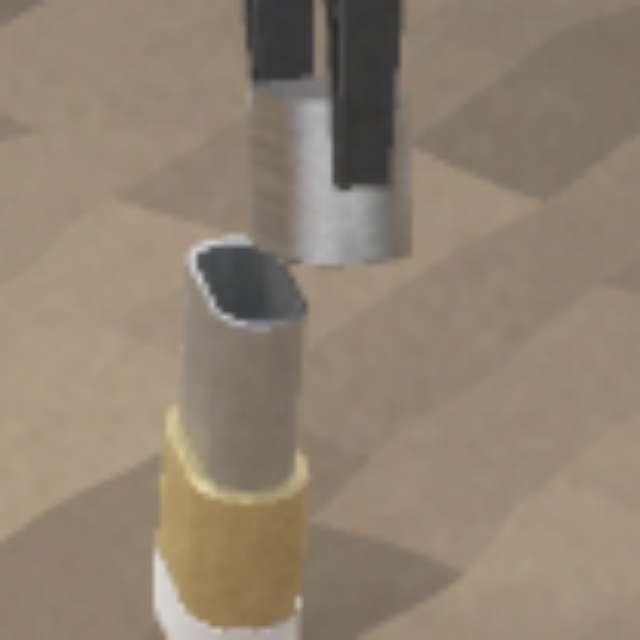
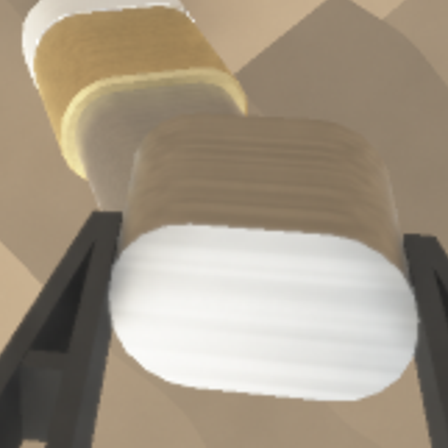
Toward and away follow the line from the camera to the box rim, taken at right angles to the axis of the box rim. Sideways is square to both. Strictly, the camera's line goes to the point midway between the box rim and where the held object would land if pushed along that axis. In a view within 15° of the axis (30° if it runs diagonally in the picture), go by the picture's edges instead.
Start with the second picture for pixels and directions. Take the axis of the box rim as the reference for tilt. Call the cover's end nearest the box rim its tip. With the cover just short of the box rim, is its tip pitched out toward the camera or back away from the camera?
Back away from the camera

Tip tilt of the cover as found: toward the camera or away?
As found, the tip is tilted 12° away from the camera.

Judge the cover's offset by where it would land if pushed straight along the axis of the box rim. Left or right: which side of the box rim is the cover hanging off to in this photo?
right

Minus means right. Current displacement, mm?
-6.6 mm

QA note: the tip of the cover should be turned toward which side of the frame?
Left

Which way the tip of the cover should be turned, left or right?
It should be turned to the left.

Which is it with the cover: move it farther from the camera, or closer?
Move it farther from the camera, 7.2 mm.

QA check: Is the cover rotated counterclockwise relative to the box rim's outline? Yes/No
Yes

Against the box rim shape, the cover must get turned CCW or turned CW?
CW

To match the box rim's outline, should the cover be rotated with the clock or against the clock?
with
